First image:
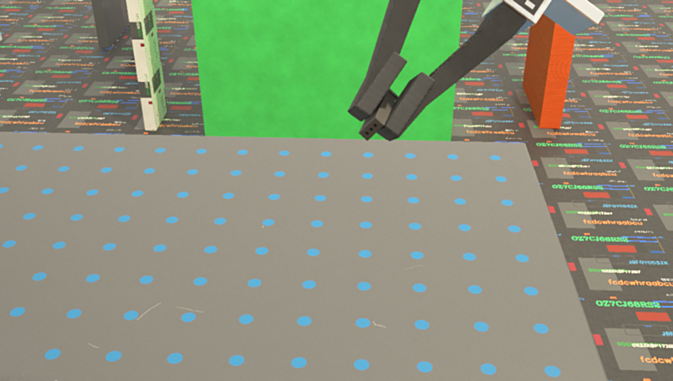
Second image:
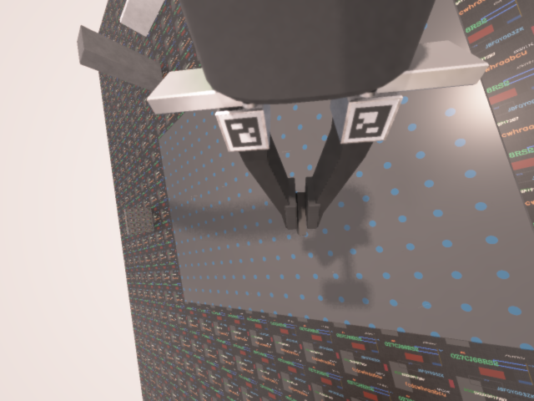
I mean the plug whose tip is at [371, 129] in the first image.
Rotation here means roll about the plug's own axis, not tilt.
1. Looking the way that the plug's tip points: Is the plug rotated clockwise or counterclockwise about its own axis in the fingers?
counterclockwise
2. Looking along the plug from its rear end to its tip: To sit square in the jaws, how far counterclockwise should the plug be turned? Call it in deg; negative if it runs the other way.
-8
